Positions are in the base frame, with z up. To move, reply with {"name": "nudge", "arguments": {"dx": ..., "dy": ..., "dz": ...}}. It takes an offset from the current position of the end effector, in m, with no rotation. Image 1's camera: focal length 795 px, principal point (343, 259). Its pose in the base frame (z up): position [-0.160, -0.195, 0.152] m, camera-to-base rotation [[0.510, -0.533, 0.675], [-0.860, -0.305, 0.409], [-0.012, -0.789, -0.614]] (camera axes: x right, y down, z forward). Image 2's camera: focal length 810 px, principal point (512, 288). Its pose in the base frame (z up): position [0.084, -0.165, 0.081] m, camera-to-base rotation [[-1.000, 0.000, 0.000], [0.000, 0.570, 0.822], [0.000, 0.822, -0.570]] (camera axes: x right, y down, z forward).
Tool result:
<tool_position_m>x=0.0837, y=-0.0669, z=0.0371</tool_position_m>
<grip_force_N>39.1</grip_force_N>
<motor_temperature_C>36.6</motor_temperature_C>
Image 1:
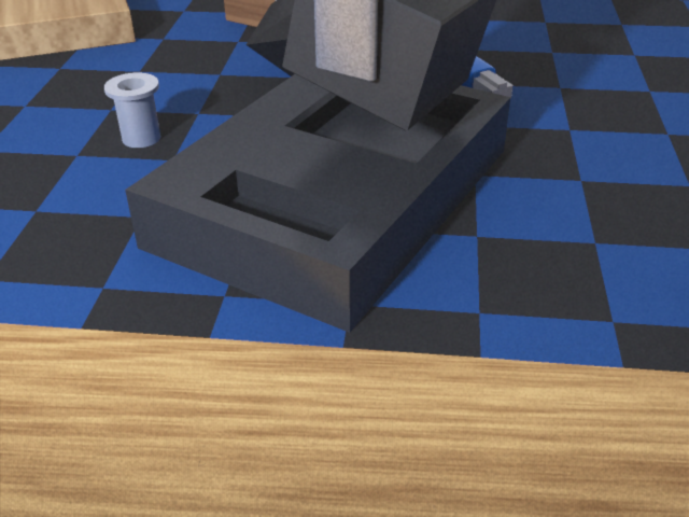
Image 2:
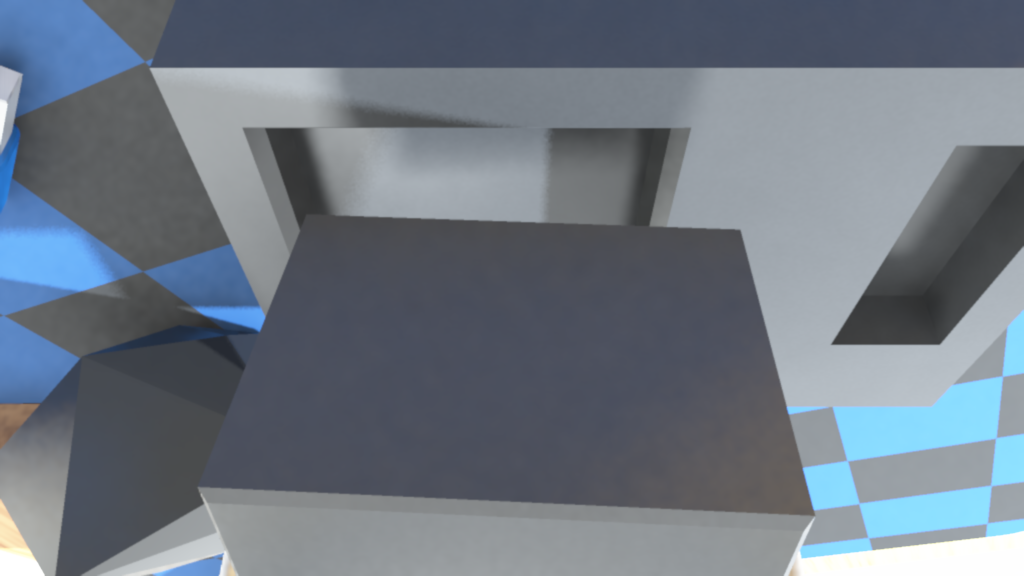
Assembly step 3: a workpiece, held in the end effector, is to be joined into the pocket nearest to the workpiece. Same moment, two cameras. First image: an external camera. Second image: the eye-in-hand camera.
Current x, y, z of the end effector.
x=0.0837, y=-0.0669, z=0.0371
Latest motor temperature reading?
36.6 C
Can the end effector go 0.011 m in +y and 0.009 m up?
{"name": "nudge", "arguments": {"dx": 0.0000, "dy": 0.0110, "dz": 0.0090}}
